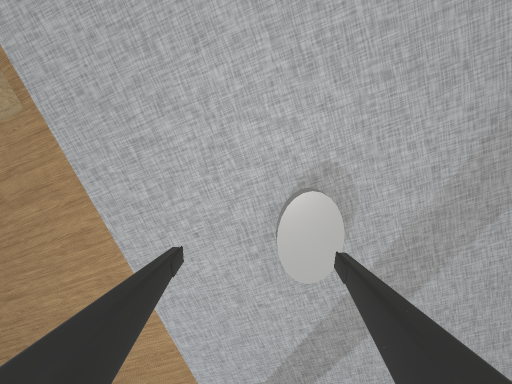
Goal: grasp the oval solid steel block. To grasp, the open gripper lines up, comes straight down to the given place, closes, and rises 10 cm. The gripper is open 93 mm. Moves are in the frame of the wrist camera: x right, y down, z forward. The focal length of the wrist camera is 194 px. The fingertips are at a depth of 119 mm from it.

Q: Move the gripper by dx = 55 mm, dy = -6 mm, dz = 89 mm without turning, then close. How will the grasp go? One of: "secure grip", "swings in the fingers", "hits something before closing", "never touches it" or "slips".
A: secure grip
